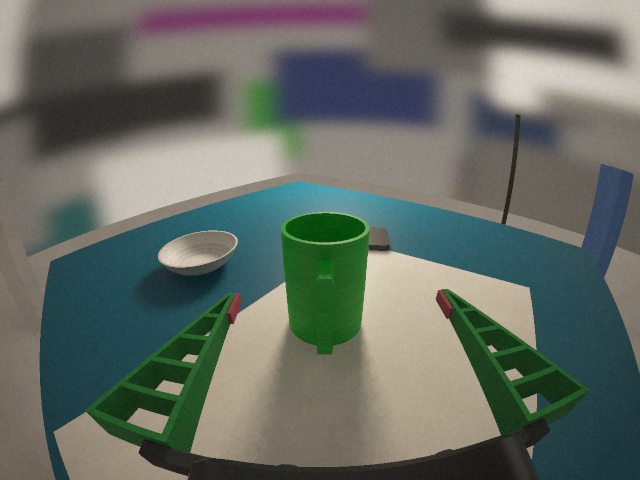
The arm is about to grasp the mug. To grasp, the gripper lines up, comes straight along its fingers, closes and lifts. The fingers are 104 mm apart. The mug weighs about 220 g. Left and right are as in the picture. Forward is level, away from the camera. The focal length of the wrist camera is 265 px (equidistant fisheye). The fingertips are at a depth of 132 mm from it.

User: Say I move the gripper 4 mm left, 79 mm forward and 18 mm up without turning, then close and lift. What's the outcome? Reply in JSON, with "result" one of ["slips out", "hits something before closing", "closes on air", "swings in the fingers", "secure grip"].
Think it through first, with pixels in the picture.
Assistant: Open fingertips: (259, 216) and (396, 215)
Their height above the table: 117 mm
Way in: clear.
Between the pads: nothing. They close 12 mm to the side of it.
Answer: {"result": "closes on air"}
